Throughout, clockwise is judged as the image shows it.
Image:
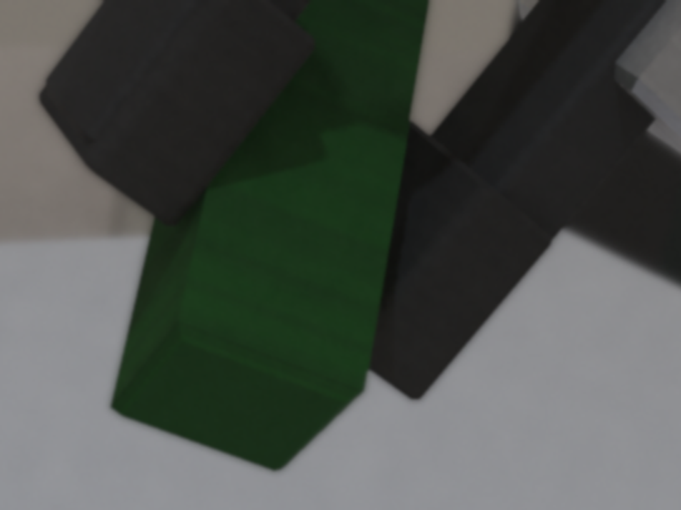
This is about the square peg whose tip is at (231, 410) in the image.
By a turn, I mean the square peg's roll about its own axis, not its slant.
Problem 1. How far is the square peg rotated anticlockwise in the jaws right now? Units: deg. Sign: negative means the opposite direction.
20
